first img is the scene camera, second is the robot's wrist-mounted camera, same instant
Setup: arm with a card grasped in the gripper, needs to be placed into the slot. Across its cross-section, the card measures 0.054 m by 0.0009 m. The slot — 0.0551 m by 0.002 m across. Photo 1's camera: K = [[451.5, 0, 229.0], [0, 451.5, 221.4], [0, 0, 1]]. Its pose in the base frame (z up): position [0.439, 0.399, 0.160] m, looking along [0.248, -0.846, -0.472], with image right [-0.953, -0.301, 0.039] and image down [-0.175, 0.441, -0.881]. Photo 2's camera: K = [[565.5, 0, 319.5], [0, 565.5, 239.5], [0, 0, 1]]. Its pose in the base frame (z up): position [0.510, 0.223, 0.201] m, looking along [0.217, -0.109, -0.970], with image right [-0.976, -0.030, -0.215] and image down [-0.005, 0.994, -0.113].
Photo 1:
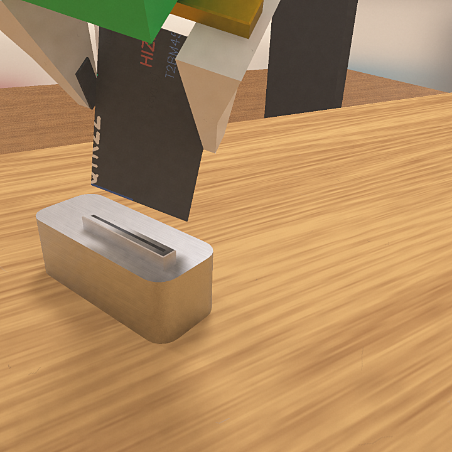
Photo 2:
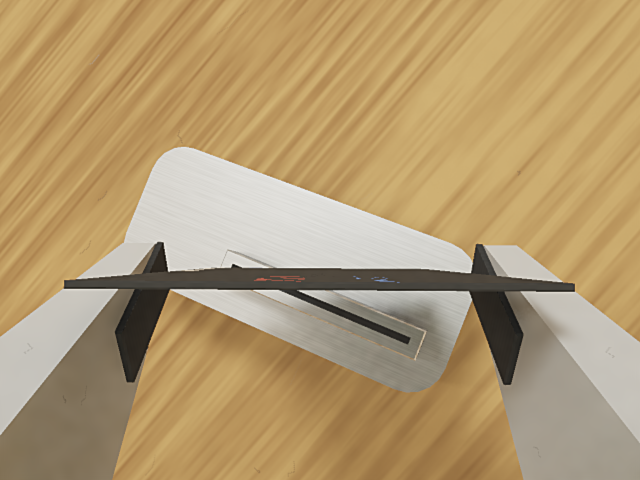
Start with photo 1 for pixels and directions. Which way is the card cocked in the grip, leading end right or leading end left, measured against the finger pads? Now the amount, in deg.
0°
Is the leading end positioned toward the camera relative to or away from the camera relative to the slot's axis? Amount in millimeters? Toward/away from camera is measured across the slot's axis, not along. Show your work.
Photo 1: leading end at [138, 203], slot at [126, 231]
Photo 2: leading end at [319, 269], slot at [316, 302]
Let g be the gap along the axis, d the offset away from photo 1's camera, and s the offset to the right in photo 1
s ≈ 7.2 mm
In photo 1 it looks 14.1 mm out along the axis: 0.87 g + 0.49 d - 0.01 s = 14.1
In photo 2 it looks -8.3 mm across the axis (down is positive): -0.87 d - 0.5 s = -8.3
Solving: g = 13.2 mm, d = 5.4 mm
Final answer: Away, 5.4 mm
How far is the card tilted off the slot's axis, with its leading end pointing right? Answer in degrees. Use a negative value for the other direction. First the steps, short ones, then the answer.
Leading end at [138, 203]
50 mm back along its center line: [150, 111]
If it were straight, that would be at [132, 104]
The difference has a component of 16.9 px right
At about 2.26 px/mm, that's 16.9 / 2.26 = 7.5 mm
Its rear end leans asin(7.5 / 50) = 9° that way, so its leading end points left
Final answer: -9
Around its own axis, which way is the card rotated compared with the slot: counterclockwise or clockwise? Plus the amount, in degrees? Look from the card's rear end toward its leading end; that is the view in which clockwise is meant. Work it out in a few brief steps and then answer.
Across its leading end, its midline runs from [93, 185] to [184, 220]
Matched to the slot, that would run from [106, 179] to [174, 229]
So it's rolled about 21° counterclockwise
Final answer: Counterclockwise, 21°
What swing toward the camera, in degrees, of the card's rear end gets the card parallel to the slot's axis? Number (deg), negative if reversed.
-10
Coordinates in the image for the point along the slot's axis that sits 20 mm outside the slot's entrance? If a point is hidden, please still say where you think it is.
[123, 196]
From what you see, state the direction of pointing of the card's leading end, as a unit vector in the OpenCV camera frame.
[-0.22, 0.79, 0.58]
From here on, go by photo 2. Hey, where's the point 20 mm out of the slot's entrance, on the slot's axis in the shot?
[298, 301]
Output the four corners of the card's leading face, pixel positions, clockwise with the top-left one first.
[220, 267], [419, 268], [419, 272], [220, 270]
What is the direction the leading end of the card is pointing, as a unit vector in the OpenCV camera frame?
[0.00, 0.03, 1.00]
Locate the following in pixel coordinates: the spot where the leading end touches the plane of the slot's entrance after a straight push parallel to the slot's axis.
[329, 272]
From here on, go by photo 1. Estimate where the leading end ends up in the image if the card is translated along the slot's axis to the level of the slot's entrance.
[140, 225]
